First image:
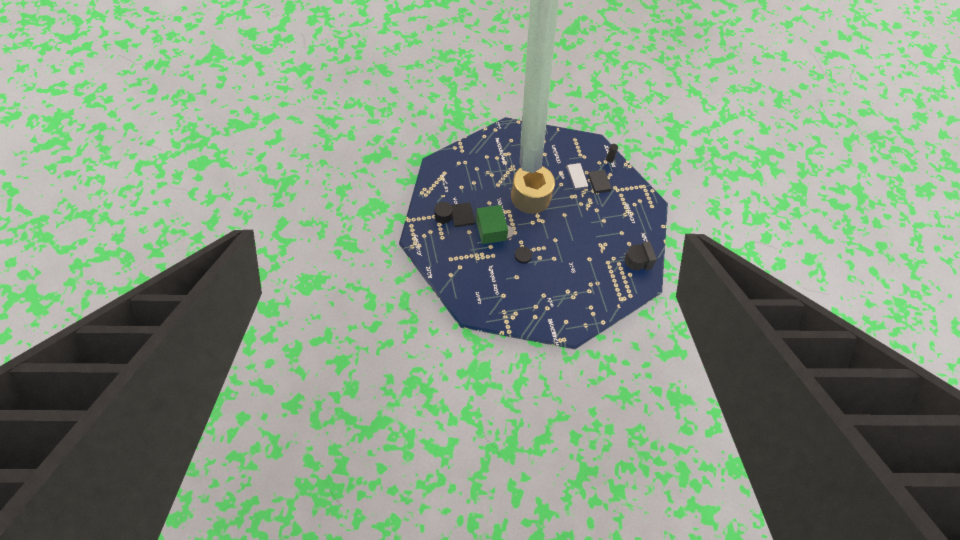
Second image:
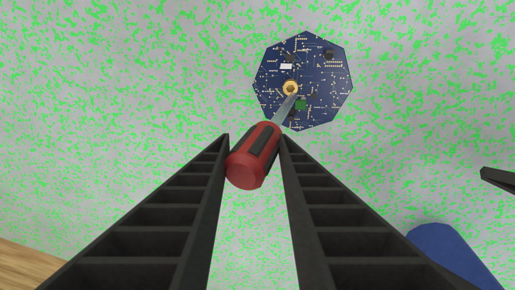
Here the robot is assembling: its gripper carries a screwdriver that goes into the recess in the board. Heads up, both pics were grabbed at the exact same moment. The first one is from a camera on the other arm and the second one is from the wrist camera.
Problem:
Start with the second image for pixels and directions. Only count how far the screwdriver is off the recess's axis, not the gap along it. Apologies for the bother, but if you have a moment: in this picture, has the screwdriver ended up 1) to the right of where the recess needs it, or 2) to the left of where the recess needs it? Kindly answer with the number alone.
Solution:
1

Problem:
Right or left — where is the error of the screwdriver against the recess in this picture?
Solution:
Right

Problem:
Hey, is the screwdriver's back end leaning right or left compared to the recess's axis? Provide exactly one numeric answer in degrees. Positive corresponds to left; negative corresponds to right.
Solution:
10.5

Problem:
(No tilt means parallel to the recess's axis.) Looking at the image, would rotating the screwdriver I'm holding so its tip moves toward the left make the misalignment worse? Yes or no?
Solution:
No

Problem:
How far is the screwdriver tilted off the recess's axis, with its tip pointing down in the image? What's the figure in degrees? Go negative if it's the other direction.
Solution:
-0.8

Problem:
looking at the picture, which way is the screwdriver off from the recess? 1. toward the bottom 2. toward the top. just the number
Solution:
1

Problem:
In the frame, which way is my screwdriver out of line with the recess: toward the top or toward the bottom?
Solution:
bottom
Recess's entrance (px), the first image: (534, 180)
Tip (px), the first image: (530, 166)
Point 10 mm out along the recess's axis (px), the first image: (538, 162)
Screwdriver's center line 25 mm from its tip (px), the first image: (535, 105)
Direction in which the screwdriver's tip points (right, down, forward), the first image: [-0.01, 0.64, 0.76]
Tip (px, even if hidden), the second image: (293, 95)
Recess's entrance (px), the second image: (290, 88)
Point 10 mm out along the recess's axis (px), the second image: (290, 91)
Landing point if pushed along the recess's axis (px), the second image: (293, 92)
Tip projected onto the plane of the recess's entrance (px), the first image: (526, 187)

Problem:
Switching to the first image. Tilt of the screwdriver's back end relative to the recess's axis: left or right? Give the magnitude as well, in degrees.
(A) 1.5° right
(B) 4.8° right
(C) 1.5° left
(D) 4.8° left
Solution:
D

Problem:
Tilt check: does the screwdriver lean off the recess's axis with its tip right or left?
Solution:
Right
